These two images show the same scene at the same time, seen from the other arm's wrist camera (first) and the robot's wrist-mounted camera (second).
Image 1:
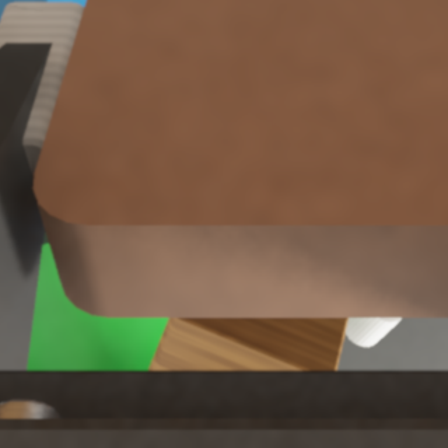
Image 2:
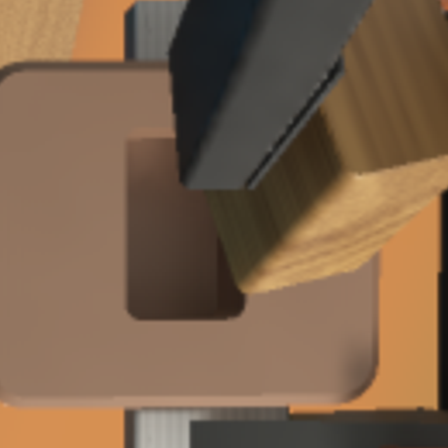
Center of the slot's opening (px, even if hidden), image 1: (280, 131)
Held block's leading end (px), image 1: (266, 306)
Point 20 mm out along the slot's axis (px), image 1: (284, 234)
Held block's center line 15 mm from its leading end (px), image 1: (238, 362)
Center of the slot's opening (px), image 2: (185, 223)
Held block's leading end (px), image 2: (267, 181)
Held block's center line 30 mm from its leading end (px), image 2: (368, 57)
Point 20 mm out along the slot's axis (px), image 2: (224, 215)
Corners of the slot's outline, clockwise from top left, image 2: (125, 127), (245, 127), (245, 319), (125, 320)
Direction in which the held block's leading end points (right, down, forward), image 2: [-0.08, 0.28, 0.96]
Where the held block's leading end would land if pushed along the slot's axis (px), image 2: (189, 202)
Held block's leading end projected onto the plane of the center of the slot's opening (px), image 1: (256, 134)
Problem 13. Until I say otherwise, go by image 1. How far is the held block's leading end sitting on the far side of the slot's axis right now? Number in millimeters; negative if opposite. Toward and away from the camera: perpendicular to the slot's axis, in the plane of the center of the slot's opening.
0
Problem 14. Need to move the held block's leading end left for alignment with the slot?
No
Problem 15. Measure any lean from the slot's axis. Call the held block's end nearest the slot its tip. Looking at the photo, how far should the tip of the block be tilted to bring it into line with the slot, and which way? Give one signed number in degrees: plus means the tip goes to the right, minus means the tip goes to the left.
-18.7°
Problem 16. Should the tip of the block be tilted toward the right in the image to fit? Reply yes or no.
no
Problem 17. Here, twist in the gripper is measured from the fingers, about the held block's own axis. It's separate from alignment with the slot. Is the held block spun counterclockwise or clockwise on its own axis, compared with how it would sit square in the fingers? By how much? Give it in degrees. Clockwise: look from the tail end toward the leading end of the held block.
Counterclockwise, 13.4°
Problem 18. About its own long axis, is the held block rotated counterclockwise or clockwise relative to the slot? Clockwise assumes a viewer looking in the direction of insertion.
Counterclockwise
